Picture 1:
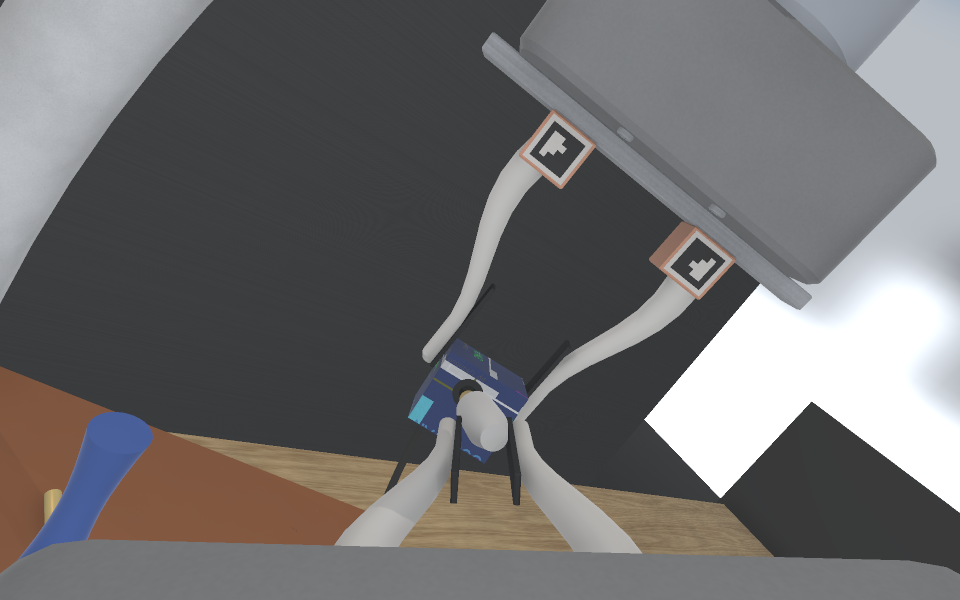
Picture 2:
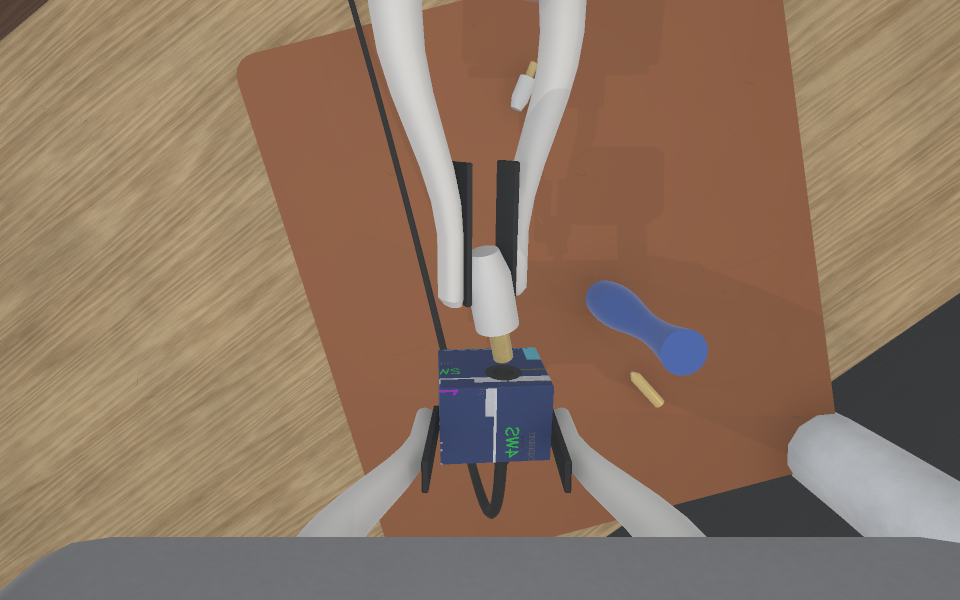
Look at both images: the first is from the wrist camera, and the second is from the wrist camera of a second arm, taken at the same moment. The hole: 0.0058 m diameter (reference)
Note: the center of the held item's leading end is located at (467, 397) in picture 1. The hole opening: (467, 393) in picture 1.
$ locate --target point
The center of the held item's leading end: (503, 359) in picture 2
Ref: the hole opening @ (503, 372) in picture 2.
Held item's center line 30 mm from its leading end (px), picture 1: (491, 434)
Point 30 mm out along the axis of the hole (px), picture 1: (465, 430)
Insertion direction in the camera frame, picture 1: [0.00, -0.16, 0.99]
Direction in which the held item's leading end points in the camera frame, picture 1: [-0.24, -0.15, 0.96]
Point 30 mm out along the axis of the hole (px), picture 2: (506, 267)
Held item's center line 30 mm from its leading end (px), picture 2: (485, 260)
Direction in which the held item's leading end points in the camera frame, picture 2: [0.18, 0.89, 0.43]
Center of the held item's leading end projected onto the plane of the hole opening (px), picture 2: (503, 372)
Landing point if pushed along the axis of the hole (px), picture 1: (467, 394)

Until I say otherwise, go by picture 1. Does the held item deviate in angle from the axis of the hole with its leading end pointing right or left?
Left

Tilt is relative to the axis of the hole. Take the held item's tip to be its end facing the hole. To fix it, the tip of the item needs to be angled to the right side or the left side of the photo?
It needs to be angled to the right side.

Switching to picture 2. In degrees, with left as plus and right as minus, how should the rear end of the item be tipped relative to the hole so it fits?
-10°

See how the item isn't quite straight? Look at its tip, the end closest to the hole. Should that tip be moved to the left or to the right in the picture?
Left
